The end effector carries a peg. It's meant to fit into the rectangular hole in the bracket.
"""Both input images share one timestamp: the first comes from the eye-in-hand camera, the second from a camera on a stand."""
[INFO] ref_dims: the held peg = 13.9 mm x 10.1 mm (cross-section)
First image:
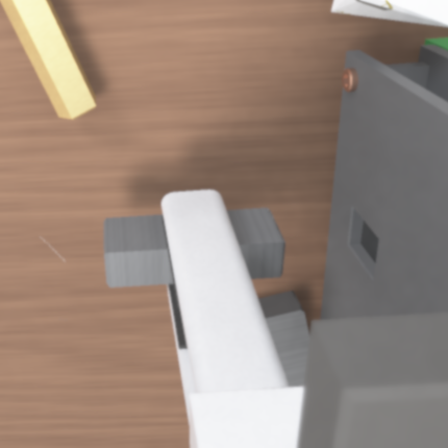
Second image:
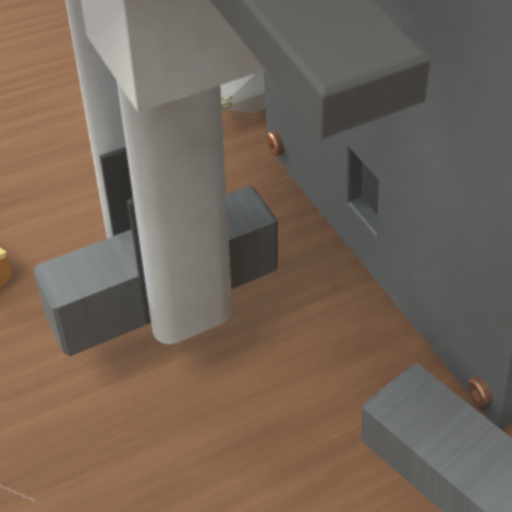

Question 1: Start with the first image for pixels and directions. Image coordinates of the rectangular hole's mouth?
(362,242)
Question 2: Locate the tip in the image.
(276,241)
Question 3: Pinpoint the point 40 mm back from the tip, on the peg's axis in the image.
(108,251)
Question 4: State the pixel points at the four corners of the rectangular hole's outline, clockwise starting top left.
(352,207), (378,239), (372,279), (348,244)
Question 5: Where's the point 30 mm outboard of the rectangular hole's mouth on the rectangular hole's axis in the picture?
(234,249)
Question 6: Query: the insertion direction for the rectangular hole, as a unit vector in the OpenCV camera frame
[1.00, -0.07, -0.04]
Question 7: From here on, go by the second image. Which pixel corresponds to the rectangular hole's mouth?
(362,191)
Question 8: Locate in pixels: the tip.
(266,227)
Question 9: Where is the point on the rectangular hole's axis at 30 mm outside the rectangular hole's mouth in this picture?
(219,248)
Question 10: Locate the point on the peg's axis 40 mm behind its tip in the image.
(54,311)
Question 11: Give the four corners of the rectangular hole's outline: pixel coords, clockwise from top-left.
(348,148), (377,180), (375,235), (348,202)
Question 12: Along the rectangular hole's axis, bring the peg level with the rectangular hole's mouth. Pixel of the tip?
(359,190)
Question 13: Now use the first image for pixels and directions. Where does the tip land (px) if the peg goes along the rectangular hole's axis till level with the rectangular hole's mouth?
(361,236)
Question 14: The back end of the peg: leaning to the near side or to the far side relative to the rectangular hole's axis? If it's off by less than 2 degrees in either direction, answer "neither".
neither
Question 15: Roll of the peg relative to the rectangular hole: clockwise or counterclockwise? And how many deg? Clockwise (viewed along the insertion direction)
clockwise, 4 degrees
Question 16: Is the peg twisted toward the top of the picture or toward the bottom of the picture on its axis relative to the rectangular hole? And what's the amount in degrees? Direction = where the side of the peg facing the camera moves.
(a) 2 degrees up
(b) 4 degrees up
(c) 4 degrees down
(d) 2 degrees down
c
